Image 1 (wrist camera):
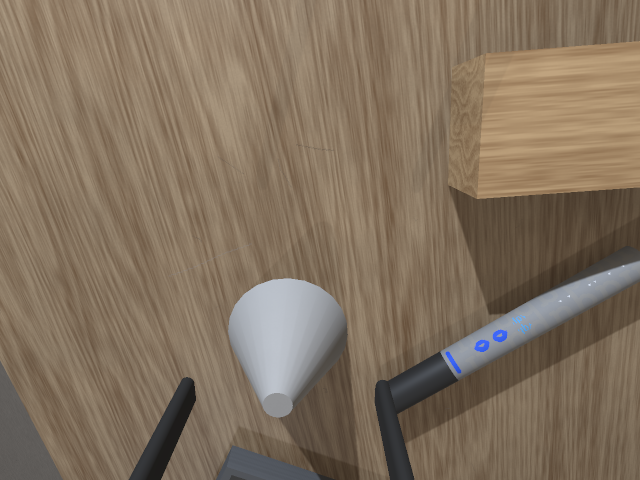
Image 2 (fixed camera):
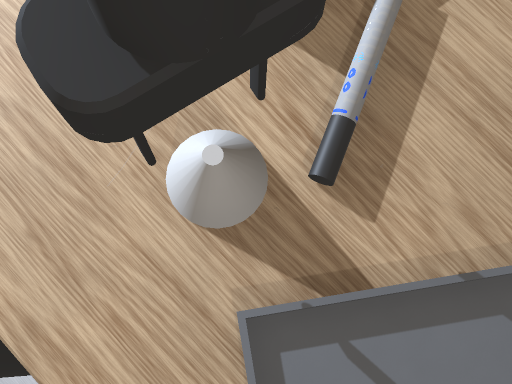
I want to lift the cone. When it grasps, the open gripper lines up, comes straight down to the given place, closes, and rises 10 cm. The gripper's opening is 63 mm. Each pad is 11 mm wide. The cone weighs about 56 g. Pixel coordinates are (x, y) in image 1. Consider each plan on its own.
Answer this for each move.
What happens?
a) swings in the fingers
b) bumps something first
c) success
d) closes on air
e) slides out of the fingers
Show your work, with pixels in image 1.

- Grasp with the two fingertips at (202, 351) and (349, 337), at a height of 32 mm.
Way in: clear.
The fingers overlap it by 12 mm from their tips.
They meet a corner or a slope.
That's too steep for friction to hold.
Answer: e

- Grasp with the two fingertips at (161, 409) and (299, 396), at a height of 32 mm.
Way in: a finger hits the cone at (299, 402).
Answer: b
